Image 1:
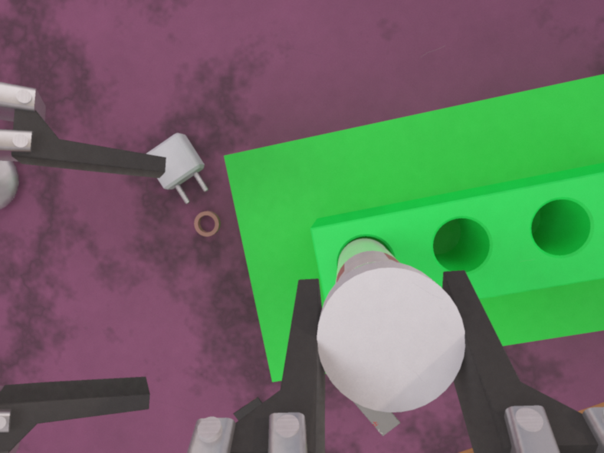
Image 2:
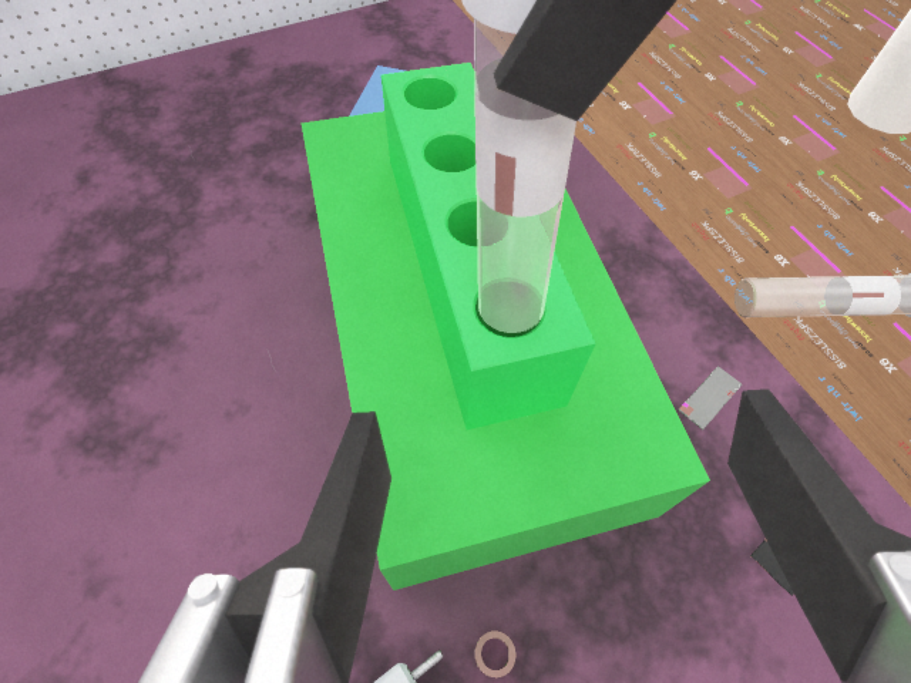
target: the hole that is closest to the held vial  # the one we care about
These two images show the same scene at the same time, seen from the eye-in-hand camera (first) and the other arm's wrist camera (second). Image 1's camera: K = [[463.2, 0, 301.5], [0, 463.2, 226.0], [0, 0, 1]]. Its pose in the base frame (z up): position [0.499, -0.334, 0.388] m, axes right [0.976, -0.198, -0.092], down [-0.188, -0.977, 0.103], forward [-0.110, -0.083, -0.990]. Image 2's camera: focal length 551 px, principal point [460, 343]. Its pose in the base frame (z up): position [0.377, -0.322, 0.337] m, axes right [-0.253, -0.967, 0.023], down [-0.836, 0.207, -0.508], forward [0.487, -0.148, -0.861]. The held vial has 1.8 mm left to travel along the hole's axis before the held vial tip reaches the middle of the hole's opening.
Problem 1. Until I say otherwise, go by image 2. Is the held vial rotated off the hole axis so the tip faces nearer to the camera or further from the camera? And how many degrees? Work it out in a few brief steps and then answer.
If it were straight, the held vial would be seen about 35° from end-on
It's seen about 34° from end-on
Its rear end leans 35 - 34 = 1° nearer to the camera, so its tip points further from the camera
Answer: 1 deg further

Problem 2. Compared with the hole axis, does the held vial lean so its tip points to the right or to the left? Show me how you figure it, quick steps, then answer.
Tip at [511, 306]
50 mm back along its center line: [517, 226]
If it were straight, that would be at [525, 225]
The difference has a component of 8.3 px to the left
At about 2.85 px/mm, that's 8.3 / 2.85 = 2.9 mm
Its rear end leans asin(2.9 / 50) = 3° that way, so its tip points to the right
Answer: right

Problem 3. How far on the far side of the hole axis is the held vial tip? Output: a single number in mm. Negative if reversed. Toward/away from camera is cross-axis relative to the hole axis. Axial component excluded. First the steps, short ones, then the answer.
Tip at [511, 306], hole at [509, 306]
Gap along the axis ≈ 1.8 mm
Pushed straight in, it lands at [510, 308]
Its miss has a component of 1.3 px nearer to the camera
Scale that way ≈ 1.9 px/mm
Offset = 1.3 / 1.9 = 0.7 mm
Answer: -0.7
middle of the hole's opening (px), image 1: [366, 263]
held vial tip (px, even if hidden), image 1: [364, 264]
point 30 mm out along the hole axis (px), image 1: [369, 274]
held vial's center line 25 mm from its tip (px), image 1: [366, 271]
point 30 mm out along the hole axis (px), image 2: [517, 263]
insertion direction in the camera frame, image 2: [-0.02, 0.51, 0.86]
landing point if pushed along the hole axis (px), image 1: [364, 264]
